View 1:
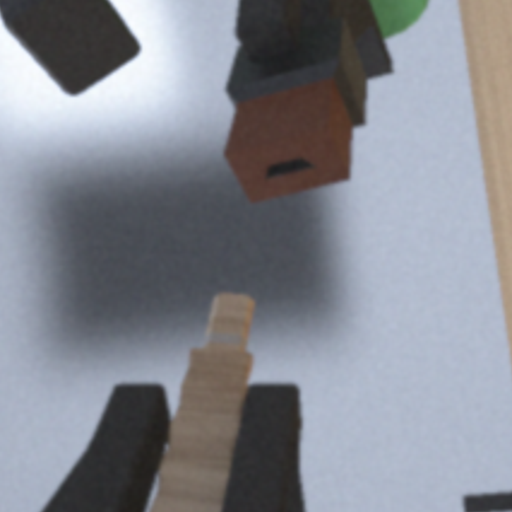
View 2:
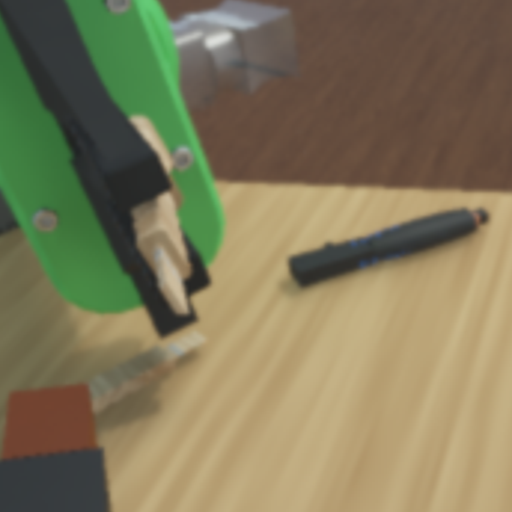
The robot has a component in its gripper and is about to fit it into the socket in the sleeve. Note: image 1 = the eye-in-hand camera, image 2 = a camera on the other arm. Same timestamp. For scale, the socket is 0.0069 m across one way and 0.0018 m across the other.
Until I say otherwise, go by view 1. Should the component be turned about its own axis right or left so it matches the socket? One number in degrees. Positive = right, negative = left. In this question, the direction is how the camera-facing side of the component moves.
-25
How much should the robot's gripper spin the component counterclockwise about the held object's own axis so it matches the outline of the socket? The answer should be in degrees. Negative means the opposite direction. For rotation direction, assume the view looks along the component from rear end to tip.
25
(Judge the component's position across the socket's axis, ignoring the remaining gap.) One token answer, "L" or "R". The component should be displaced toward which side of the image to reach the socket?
R
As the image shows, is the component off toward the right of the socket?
No
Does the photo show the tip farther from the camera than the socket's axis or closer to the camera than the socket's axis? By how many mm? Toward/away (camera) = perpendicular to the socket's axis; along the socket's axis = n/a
Farther, 19.6 mm
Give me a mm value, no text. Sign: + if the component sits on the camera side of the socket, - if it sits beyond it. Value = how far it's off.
-19.6
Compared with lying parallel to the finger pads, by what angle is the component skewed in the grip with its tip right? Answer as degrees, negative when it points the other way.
0
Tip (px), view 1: [234, 296]
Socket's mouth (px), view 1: [287, 167]
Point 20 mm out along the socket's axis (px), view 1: [269, 286]
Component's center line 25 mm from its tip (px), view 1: [198, 468]
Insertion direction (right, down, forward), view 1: [0.01, -0.64, 0.77]
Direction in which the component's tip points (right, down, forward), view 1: [0.01, -0.63, 0.78]
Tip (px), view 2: [173, 299]
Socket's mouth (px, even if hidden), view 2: [57, 435]
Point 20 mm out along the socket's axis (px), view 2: [60, 341]
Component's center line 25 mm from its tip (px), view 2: [154, 210]
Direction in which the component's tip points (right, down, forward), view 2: [0.20, 0.48, -0.85]
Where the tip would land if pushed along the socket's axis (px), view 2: [178, 327]
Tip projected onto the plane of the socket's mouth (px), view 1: [241, 264]
